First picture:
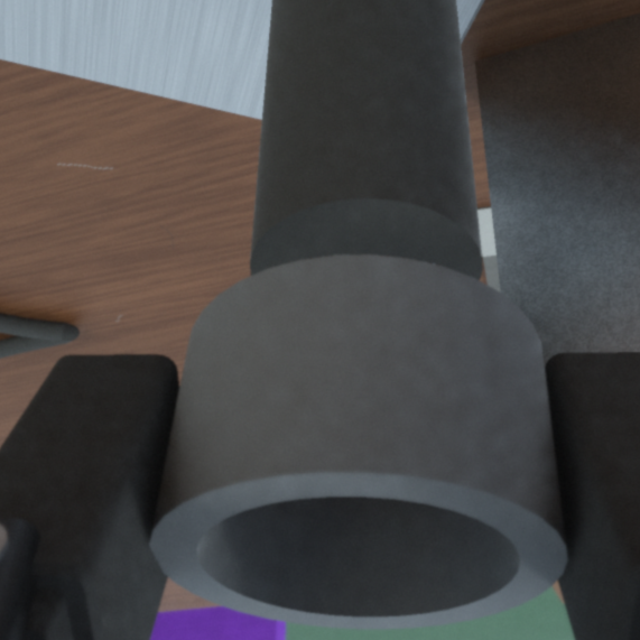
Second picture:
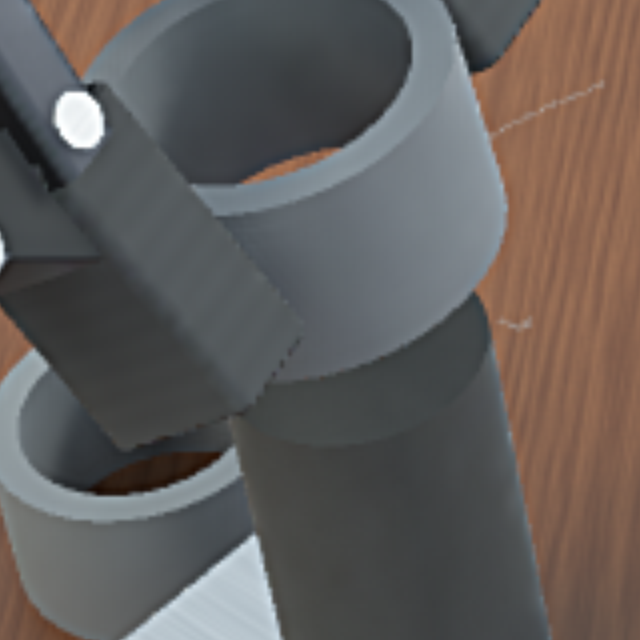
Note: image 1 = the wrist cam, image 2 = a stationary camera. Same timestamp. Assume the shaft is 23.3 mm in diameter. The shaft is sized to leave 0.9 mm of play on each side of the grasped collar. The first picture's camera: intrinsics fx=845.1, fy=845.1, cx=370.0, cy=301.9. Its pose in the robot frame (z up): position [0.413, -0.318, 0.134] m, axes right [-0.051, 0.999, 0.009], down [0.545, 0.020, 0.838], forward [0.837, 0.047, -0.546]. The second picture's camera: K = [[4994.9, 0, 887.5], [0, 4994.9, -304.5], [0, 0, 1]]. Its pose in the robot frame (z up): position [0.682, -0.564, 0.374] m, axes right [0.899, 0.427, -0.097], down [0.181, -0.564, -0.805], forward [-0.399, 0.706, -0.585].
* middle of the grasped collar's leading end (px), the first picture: (365, 367)
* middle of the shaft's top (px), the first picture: (366, 273)
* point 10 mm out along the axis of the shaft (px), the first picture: (367, 360)
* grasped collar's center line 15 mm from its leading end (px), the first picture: (359, 521)
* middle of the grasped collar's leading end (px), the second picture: (319, 248)
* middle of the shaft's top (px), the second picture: (354, 348)
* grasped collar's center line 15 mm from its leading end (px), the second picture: (273, 114)
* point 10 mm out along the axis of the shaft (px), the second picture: (335, 261)
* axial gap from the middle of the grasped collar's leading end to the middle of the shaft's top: 11 mm
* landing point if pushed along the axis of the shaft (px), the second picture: (341, 347)
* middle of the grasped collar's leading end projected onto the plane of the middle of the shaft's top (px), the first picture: (364, 267)
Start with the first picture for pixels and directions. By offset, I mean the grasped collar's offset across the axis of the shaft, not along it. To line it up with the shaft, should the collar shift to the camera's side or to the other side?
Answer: the other side
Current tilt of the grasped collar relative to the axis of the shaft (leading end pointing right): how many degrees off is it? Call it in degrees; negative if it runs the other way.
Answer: 2
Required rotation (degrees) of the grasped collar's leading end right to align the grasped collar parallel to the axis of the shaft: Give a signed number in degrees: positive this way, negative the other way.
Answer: -2
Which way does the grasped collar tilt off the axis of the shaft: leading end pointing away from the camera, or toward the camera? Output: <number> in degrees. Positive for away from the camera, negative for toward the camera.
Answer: 5
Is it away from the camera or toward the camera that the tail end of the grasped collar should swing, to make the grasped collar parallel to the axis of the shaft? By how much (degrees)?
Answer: away, 5 degrees
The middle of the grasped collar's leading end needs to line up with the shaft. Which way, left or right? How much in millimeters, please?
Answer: 0 mm
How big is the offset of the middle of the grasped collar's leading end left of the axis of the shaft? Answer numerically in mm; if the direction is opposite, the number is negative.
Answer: 0
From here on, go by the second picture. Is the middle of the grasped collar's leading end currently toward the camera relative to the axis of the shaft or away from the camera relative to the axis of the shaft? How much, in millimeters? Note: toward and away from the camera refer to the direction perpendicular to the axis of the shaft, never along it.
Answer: away, 1 mm
